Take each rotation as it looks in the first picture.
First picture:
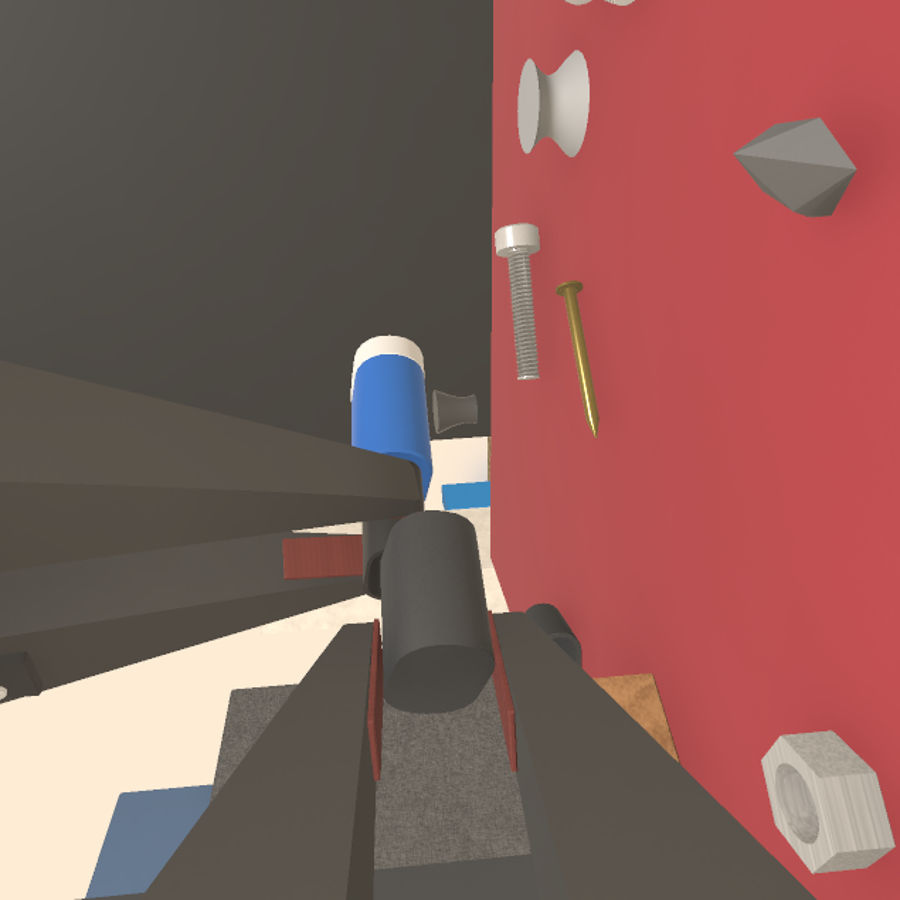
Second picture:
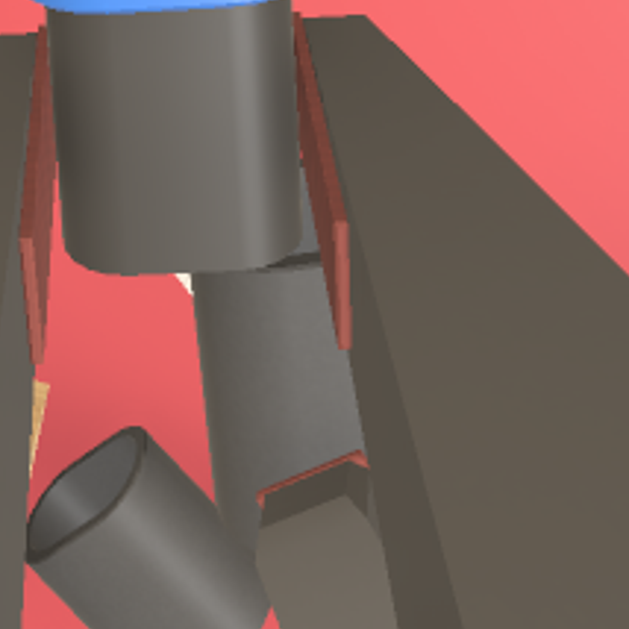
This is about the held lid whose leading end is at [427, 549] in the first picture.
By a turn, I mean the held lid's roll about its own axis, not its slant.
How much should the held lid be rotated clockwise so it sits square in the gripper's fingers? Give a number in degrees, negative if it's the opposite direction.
-16

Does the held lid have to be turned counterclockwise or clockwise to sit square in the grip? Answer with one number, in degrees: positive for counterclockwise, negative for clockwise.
+16

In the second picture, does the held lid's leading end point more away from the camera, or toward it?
toward
